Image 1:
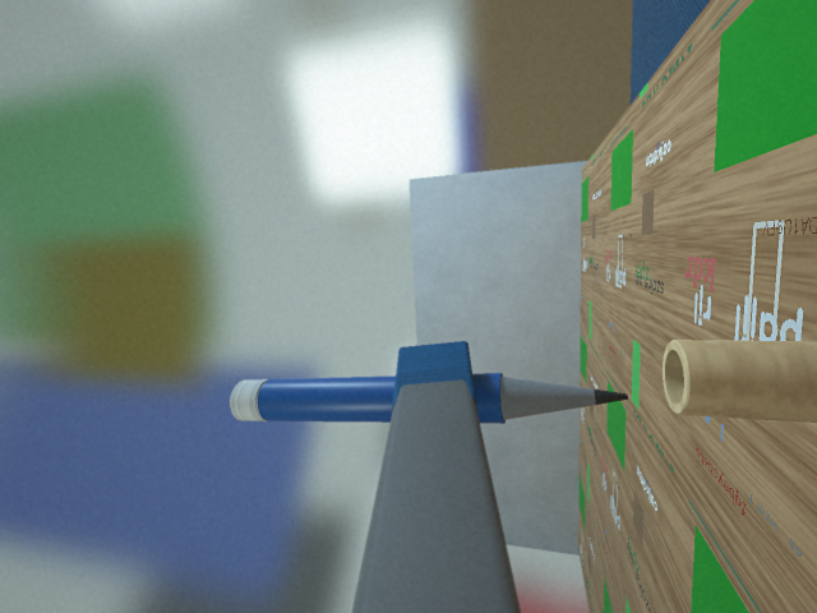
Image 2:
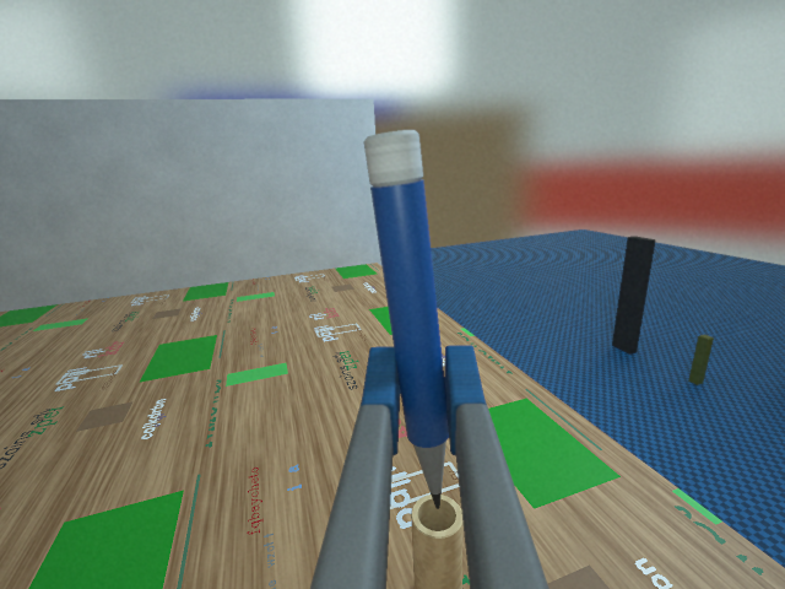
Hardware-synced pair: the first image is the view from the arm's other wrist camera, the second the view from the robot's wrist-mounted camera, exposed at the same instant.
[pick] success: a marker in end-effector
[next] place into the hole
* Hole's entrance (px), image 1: [673, 376]
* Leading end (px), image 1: [627, 396]
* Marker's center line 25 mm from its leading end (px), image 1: [529, 397]
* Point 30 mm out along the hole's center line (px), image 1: [557, 372]
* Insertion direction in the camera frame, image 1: [0.96, -0.01, -0.28]
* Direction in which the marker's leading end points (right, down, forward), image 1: [0.94, -0.08, -0.32]
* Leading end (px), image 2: [437, 507]
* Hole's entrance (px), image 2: [436, 514]
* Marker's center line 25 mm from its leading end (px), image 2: [430, 450]
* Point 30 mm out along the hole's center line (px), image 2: [435, 451]
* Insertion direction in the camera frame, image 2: [0.05, 0.95, 0.32]
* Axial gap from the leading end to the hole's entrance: 13.2 mm
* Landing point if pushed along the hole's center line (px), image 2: [438, 534]
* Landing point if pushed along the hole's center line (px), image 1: [684, 399]
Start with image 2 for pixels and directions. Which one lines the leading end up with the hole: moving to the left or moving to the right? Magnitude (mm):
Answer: 0.4 mm left
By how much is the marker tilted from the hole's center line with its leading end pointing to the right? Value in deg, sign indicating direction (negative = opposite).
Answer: 4.8
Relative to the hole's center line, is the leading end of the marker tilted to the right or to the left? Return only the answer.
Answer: Right
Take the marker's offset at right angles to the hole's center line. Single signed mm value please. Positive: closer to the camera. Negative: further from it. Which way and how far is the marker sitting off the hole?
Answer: 8.9
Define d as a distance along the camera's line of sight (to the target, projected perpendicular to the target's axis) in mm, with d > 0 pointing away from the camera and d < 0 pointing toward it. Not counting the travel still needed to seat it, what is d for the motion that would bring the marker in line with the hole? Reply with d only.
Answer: 8.9
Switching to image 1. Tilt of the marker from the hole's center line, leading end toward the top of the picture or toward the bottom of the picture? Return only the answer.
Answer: Up
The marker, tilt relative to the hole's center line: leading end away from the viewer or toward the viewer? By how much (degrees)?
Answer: 3.2° toward
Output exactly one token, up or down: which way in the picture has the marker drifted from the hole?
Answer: down
